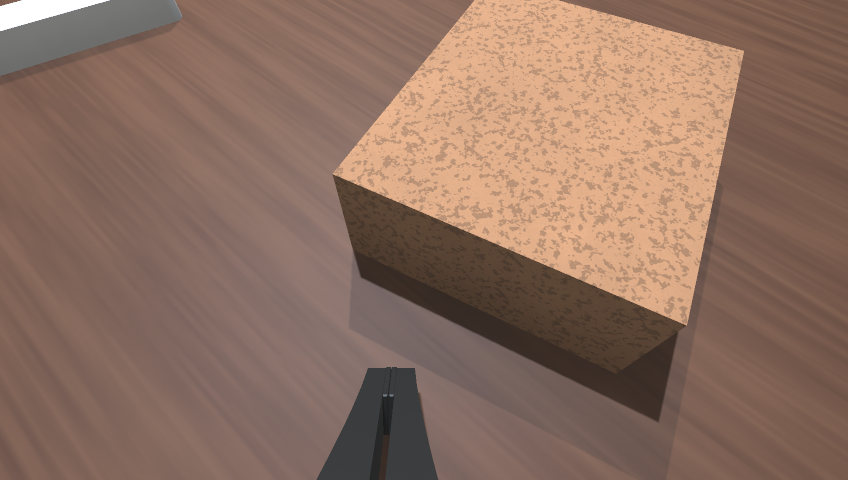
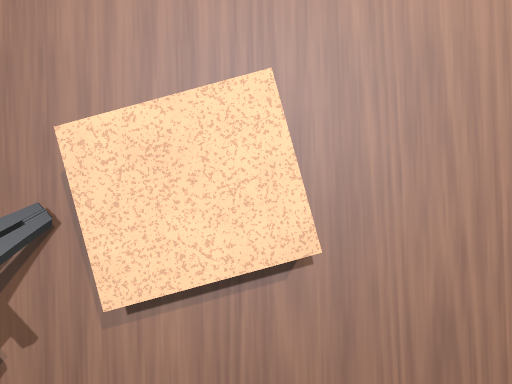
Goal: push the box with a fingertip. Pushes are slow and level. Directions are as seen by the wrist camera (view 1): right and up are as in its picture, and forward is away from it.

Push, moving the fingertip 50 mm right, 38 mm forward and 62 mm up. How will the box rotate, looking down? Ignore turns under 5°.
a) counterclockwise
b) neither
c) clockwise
b

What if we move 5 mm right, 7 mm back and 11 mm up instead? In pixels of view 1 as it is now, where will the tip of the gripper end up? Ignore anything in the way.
[405, 359]

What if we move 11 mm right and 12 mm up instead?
[424, 349]
